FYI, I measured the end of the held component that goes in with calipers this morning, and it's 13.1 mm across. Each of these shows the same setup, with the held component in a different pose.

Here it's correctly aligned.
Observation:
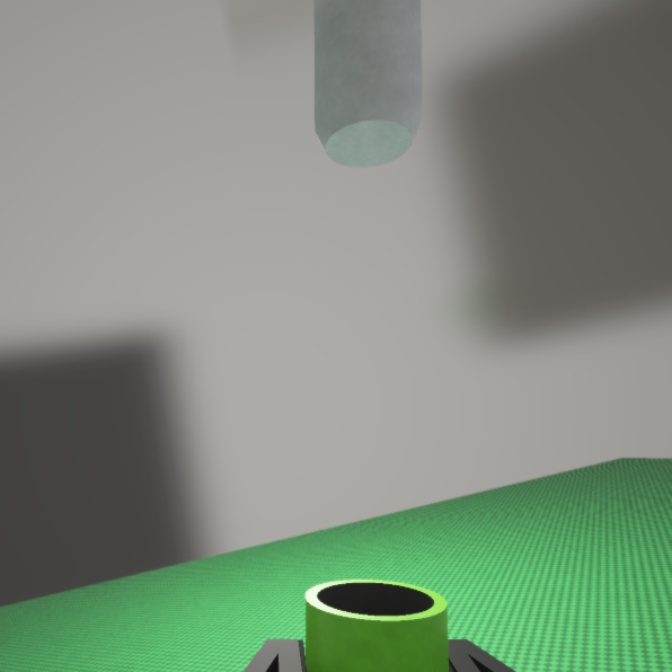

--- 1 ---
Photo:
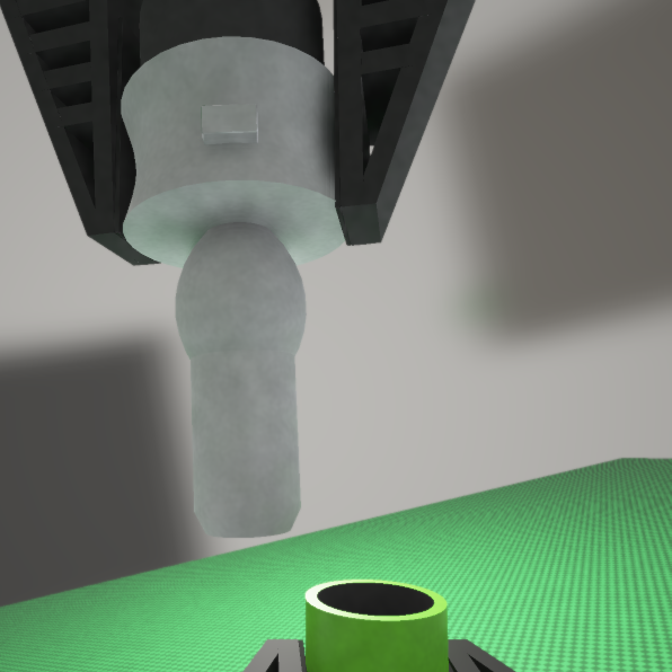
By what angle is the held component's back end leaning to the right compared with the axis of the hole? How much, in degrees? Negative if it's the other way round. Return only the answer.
-2

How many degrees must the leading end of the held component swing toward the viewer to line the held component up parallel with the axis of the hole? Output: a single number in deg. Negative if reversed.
0

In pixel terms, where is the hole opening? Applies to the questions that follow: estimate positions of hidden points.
(374, 597)

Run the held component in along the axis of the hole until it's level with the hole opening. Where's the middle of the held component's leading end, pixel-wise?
(248, 590)

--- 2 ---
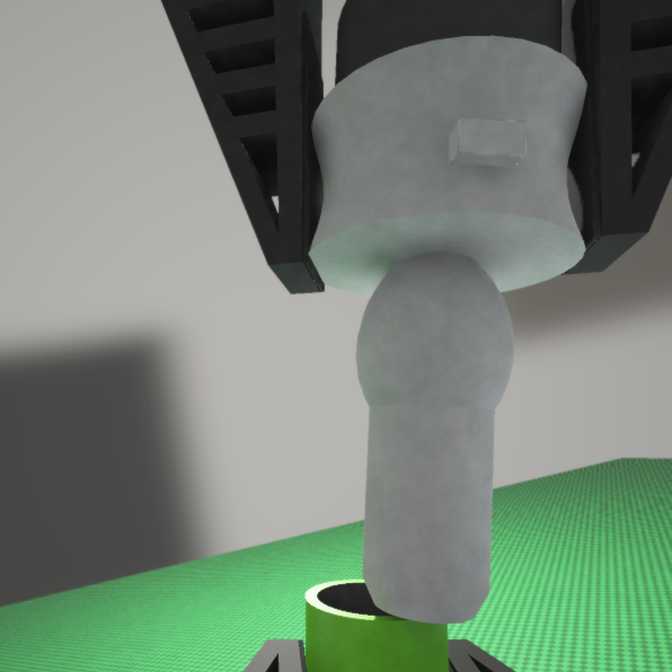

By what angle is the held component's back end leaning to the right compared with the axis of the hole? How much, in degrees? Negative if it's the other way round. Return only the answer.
3

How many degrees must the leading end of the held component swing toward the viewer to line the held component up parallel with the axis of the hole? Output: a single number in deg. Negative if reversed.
0

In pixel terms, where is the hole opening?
(374, 597)

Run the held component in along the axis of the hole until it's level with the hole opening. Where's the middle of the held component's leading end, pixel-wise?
(423, 610)

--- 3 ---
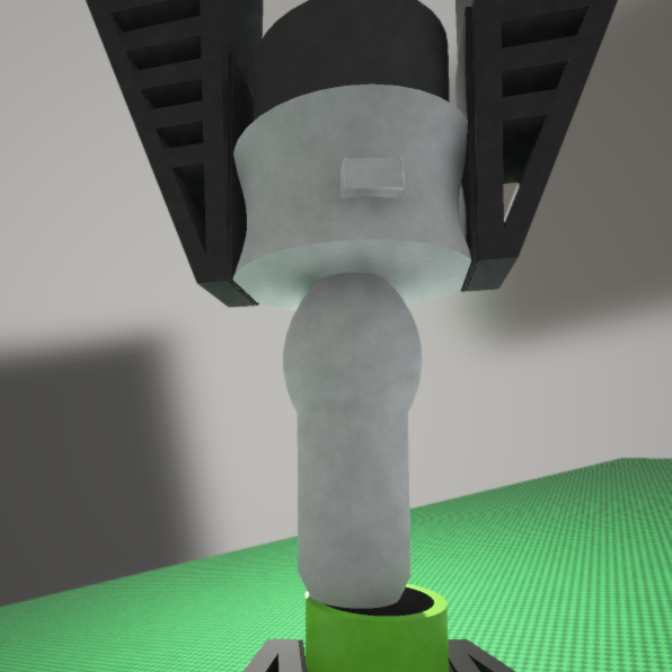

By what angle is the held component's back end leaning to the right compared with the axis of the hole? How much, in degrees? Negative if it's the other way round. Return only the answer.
0

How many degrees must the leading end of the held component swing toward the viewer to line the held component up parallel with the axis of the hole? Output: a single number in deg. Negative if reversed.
0

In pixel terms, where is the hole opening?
(374, 597)

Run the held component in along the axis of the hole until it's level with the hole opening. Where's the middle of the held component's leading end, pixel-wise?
(353, 595)

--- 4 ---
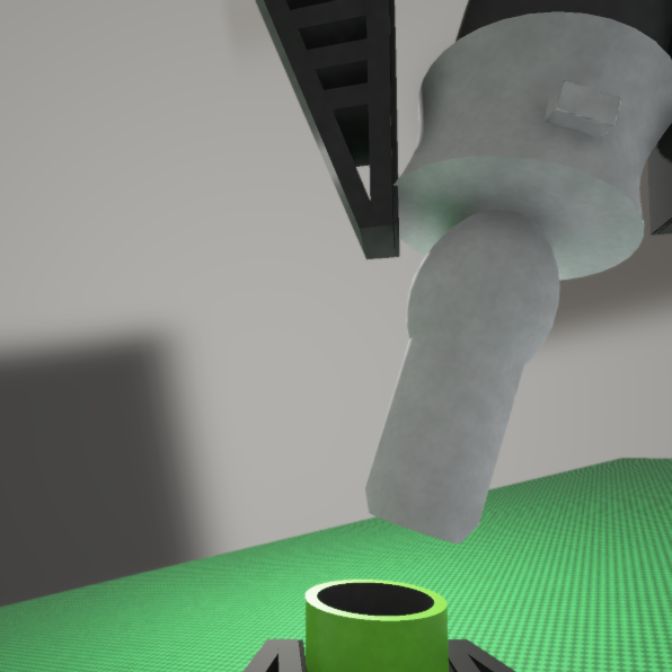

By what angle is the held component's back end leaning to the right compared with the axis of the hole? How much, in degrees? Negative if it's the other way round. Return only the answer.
17

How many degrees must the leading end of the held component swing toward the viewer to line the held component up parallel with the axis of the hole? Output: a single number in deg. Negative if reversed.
-5

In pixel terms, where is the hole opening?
(374, 597)

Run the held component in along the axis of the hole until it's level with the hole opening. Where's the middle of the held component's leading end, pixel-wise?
(414, 600)
